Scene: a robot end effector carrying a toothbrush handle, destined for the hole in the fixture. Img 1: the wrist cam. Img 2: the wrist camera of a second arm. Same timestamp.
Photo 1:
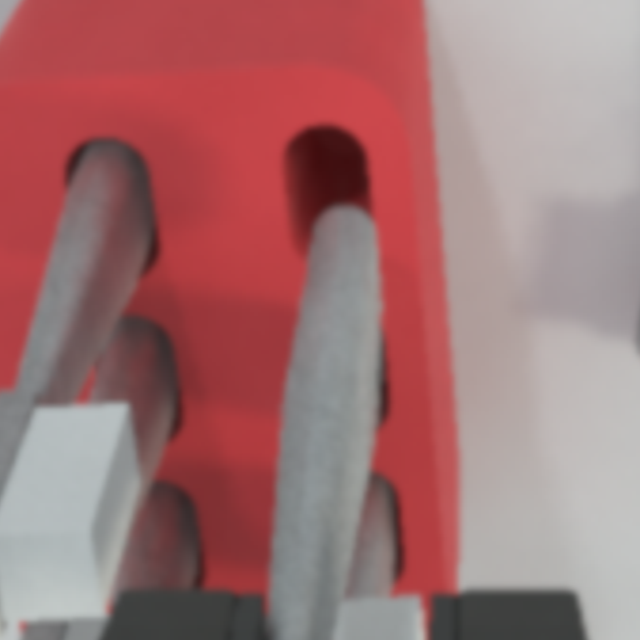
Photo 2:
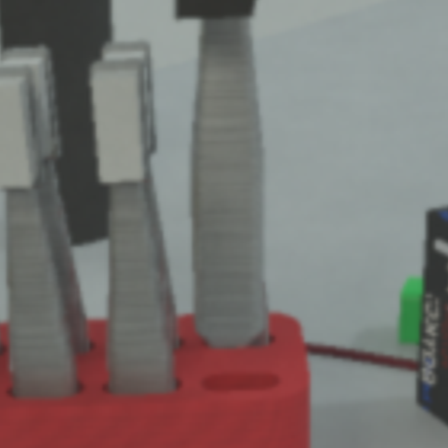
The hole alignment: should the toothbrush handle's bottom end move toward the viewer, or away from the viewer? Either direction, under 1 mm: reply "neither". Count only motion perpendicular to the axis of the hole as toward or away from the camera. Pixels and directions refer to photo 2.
away
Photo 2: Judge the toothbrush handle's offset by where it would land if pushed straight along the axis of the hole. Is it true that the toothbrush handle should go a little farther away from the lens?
Yes
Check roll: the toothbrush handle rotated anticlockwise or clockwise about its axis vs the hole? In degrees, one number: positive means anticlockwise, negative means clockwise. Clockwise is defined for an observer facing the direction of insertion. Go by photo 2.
-1.0
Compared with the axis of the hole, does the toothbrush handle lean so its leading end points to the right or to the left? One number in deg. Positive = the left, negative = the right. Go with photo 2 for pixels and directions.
1.1
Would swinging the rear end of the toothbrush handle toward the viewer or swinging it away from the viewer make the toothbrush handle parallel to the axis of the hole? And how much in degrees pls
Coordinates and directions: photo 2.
toward, 0.1°
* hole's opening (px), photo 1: (328, 198)
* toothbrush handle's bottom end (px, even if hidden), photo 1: (350, 256)
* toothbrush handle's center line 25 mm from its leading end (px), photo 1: (335, 361)
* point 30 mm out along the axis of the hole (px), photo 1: (310, 319)
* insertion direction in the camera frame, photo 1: [0.00, -0.40, 0.92]
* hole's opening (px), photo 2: (240, 381)
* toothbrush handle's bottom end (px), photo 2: (229, 344)
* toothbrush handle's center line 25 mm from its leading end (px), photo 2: (228, 241)
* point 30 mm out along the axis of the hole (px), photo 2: (236, 263)
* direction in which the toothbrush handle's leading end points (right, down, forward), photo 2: [0.05, 0.87, 0.48]
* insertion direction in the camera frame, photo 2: [0.07, 0.87, 0.48]
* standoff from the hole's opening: 11.3 mm
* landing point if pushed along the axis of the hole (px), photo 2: (230, 387)
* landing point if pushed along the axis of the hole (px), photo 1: (355, 214)
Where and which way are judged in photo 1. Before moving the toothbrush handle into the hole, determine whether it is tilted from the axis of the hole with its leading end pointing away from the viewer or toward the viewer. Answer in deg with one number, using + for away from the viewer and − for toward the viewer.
1.1
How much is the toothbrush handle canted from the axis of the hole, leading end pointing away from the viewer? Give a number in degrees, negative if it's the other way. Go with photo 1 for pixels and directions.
1.1
